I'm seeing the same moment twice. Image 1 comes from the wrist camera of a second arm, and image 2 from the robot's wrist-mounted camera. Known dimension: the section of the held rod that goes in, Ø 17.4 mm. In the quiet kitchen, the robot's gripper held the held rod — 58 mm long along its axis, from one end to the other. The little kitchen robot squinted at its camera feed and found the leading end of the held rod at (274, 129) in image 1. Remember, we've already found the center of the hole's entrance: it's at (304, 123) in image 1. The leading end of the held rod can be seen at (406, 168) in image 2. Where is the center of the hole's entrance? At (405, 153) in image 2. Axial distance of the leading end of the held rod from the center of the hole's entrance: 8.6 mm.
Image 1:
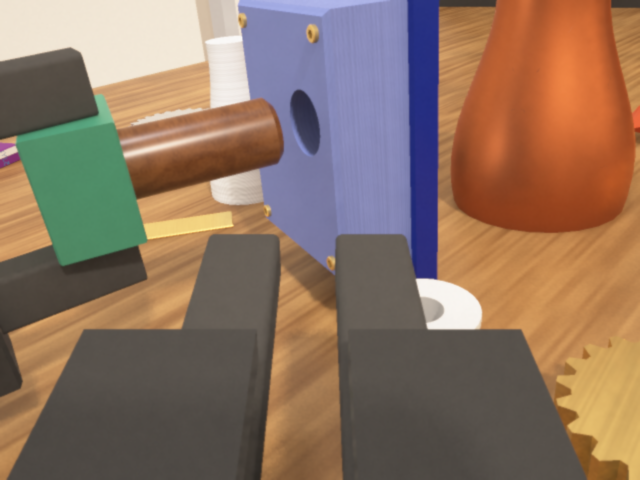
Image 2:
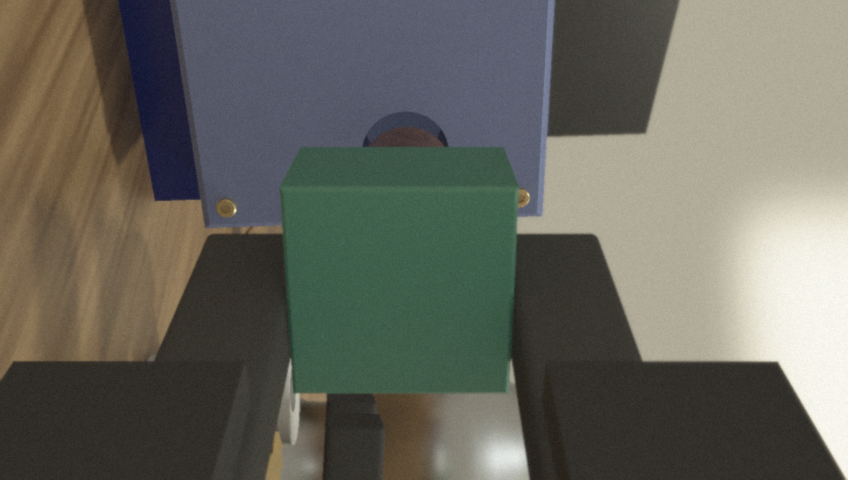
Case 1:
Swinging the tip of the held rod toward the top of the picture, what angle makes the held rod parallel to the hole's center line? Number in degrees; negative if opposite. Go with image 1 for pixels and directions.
-1

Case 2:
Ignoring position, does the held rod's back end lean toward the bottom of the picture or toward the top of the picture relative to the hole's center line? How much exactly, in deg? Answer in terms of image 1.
1° down

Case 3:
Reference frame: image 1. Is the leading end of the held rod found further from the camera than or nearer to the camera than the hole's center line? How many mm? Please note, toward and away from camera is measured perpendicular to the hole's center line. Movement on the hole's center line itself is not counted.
0.2 mm further

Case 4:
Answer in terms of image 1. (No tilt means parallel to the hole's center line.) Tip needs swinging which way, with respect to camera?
Away from the camera.

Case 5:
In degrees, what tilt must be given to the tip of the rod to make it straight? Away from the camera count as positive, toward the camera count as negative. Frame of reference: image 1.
+6°
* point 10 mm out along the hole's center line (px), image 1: (269, 131)
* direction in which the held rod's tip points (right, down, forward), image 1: [0.92, -0.27, 0.28]
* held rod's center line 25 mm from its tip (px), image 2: (404, 211)
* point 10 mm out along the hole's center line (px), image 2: (406, 172)
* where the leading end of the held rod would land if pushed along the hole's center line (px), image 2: (405, 152)
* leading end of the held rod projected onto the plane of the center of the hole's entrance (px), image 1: (304, 123)
